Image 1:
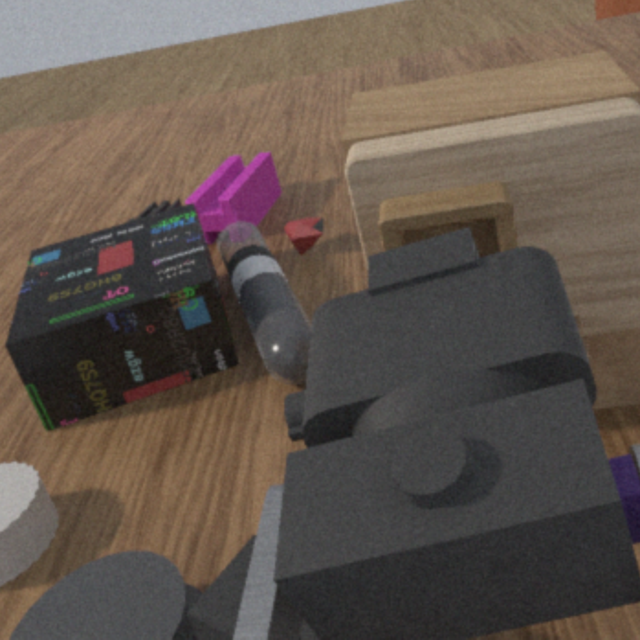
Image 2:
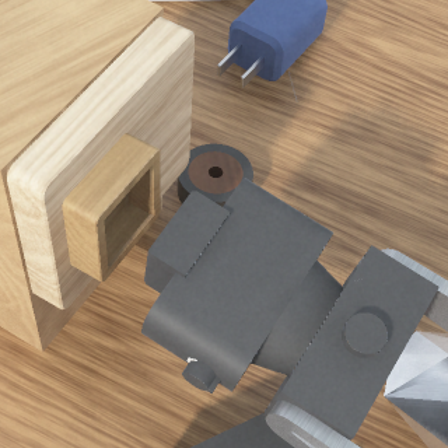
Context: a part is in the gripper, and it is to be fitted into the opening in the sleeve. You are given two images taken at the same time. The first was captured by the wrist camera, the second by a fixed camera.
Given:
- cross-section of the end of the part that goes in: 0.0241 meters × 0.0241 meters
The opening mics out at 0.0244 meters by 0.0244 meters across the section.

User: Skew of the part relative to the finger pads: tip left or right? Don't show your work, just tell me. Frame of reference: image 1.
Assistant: Left
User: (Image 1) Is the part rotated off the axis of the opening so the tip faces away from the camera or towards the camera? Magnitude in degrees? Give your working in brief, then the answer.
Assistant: If it were straight, the part would be seen about 31° from end-on
It's seen about 40° from end-on
Its rear end leans 40 - 31 = 9° away from the camera, so its tip points towards the camera
Answer: 9 degrees towards
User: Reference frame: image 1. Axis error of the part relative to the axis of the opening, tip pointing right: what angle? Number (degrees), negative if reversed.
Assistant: -2
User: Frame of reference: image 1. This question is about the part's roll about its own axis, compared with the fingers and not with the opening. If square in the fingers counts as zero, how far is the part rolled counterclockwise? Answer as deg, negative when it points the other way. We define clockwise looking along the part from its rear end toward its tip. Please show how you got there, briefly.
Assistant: Across its tip, its midline runs from [387, 291] to [480, 265]
Square in the fingers, that would run from [385, 286] to [481, 270]
So it's rolled about 8° counterclockwise
Answer: 8
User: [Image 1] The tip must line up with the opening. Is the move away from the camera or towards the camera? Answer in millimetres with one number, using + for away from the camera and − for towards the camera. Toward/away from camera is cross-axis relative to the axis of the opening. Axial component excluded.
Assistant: 7.4
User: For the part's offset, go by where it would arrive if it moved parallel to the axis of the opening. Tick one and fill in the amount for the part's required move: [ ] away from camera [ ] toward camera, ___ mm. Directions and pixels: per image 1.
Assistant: Away from camera, 7.4 mm
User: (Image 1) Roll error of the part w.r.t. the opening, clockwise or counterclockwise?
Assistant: Counterclockwise
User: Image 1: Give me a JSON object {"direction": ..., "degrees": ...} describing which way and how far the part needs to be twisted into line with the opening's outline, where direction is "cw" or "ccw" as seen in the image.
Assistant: {"direction": "cw", "degrees": 8}
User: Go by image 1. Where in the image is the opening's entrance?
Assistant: [454, 268]
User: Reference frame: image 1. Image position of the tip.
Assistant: [433, 278]
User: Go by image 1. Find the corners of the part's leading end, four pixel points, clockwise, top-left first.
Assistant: [371, 255], [467, 227], [492, 300], [402, 324]
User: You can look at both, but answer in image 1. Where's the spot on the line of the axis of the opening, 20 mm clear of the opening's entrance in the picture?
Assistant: [458, 311]
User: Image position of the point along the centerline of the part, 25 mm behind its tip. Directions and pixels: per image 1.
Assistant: [441, 355]
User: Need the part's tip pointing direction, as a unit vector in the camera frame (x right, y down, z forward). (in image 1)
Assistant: [-0.05, -0.56, 0.83]
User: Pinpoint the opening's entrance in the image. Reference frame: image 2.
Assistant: [130, 217]
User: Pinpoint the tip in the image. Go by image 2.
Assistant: [167, 236]
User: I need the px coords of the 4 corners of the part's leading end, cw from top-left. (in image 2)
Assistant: [191, 191], [184, 224], [144, 280], [148, 250]
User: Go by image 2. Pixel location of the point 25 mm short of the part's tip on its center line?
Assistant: [237, 281]
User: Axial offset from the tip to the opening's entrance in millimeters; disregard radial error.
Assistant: 16.6 mm
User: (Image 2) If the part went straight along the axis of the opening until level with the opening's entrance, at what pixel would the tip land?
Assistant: [121, 212]
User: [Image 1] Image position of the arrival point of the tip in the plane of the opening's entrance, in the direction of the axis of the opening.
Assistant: [431, 244]
